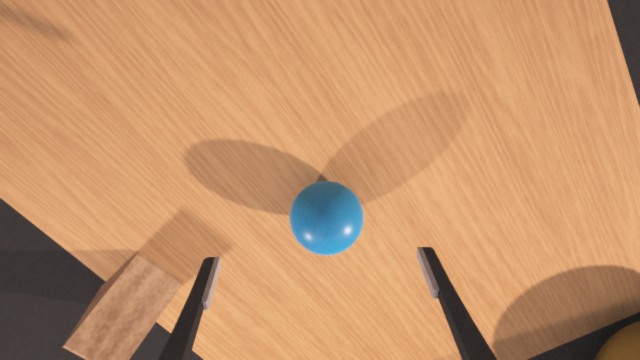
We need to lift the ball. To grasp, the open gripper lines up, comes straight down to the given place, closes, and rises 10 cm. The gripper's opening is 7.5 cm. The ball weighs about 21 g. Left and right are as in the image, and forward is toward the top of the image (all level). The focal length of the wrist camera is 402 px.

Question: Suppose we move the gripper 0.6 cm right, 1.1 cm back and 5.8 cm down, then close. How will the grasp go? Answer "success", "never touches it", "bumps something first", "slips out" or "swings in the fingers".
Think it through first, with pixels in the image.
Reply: Open fingertips: [255, 204] and [398, 197]
Their height above the table: 2.5 cm
Way in: clear.
The fingers overlap it by 1.2 cm from their tips.
They meet a corner or a slope.
That's too steep for friction to hold.
Answer: slips out

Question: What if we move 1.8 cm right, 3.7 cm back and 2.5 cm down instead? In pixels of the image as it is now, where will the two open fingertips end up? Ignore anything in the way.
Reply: [276, 286] and [431, 279]

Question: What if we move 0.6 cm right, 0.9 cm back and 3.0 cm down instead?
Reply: [247, 232] and [410, 225]

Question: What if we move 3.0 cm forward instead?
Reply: [211, 193] and [425, 183]

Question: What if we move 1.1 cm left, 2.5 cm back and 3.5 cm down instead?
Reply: [217, 255] and [370, 248]

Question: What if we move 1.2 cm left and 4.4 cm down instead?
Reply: [212, 201] and [369, 194]
